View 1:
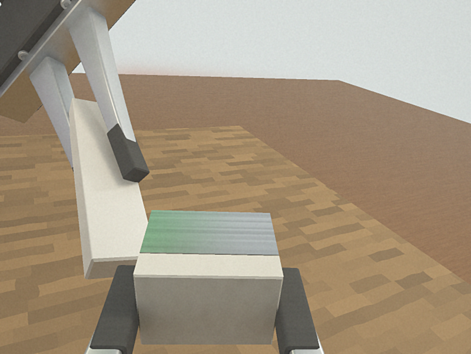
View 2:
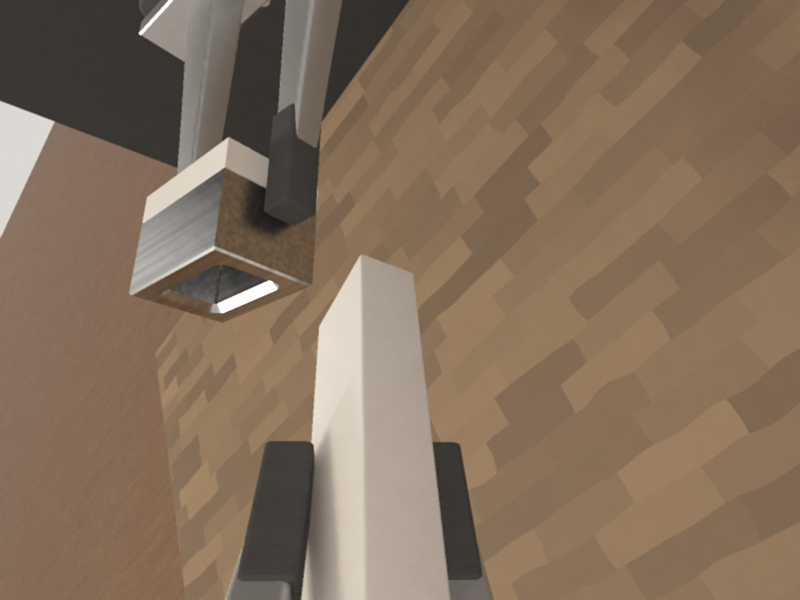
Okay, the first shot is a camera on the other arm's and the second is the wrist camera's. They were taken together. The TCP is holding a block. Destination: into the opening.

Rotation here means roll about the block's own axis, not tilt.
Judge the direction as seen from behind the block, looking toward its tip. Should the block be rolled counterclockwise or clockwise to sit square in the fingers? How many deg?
counterclockwise, 24°
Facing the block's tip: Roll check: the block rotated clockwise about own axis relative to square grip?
no
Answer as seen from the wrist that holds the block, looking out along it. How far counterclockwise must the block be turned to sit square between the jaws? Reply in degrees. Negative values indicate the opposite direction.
24
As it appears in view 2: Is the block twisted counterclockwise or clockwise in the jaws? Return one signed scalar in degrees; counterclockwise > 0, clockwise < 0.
-24
